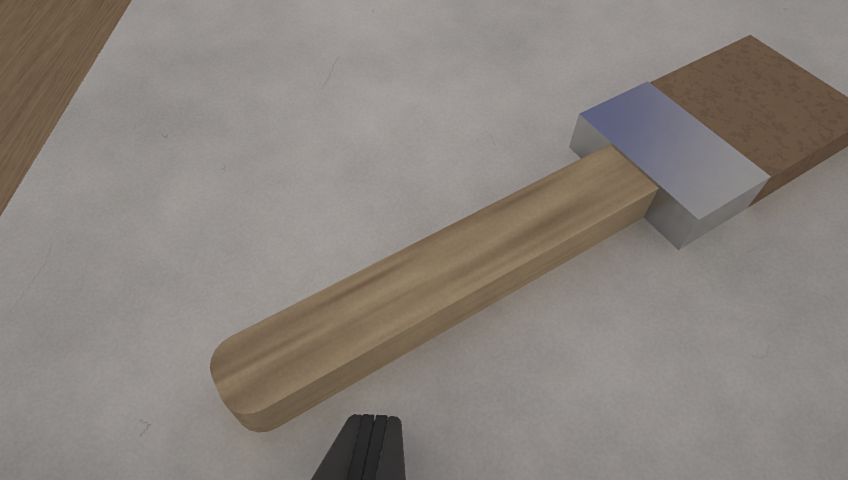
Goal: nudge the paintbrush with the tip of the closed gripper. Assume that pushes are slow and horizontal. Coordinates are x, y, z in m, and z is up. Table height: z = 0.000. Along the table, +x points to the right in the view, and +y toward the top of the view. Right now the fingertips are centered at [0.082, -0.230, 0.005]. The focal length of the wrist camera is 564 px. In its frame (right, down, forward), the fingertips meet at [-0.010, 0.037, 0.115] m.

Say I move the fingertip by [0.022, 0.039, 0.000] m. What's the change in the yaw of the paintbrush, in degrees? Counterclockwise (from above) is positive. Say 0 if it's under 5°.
-8

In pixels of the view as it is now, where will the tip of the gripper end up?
[474, 262]
